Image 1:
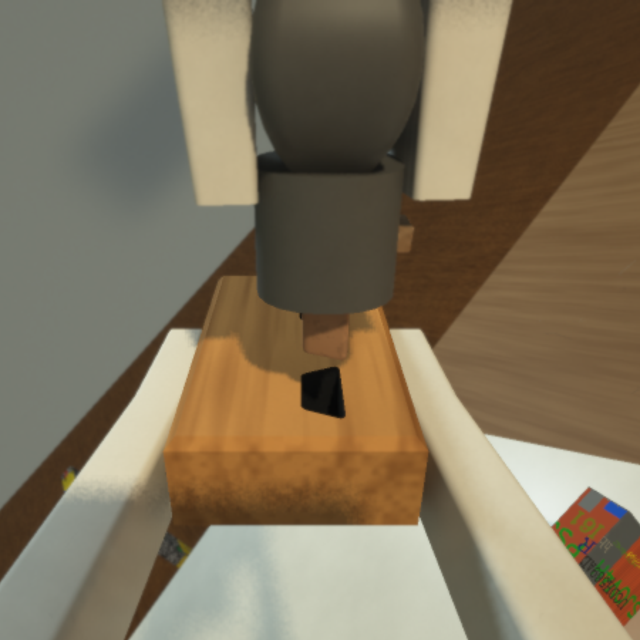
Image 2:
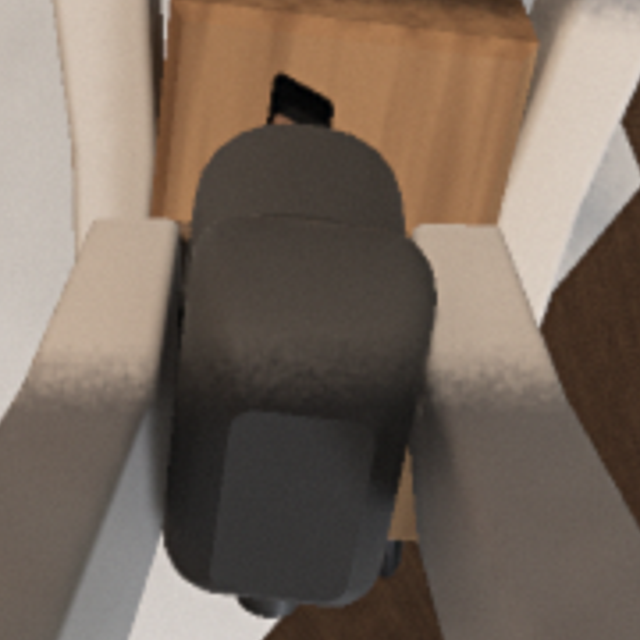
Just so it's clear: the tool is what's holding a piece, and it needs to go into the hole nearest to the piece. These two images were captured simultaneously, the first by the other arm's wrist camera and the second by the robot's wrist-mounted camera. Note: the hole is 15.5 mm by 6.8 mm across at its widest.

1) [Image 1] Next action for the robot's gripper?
It's lined up and straight, so guide it straight in.

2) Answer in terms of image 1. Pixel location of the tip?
(322, 337)

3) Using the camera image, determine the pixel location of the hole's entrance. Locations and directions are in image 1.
(321, 390)

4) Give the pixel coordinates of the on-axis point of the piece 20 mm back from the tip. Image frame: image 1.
(326, 206)

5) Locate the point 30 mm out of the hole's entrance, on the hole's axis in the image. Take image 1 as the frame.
(326, 203)

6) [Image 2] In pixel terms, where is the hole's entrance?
(296, 144)

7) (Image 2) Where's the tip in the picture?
(296, 185)

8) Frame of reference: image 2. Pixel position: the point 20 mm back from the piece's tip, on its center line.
(294, 288)

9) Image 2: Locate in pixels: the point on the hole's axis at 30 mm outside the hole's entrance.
(294, 289)

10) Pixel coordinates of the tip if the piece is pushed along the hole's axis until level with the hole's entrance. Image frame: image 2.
(296, 144)

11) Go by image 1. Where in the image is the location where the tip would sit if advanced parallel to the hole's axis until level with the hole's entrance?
(321, 390)

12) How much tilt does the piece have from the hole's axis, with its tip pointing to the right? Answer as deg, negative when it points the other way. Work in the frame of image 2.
0
